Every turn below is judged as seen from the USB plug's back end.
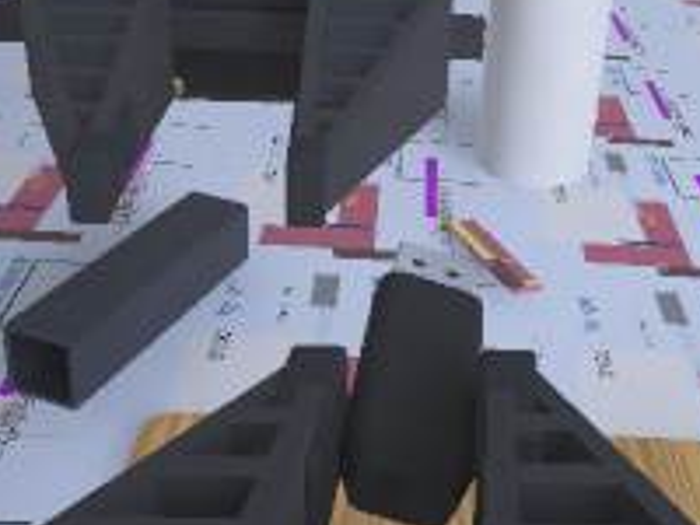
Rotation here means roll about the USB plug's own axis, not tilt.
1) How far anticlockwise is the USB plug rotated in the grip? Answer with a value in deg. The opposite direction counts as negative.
-19
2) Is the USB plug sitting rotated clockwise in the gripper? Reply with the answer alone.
yes
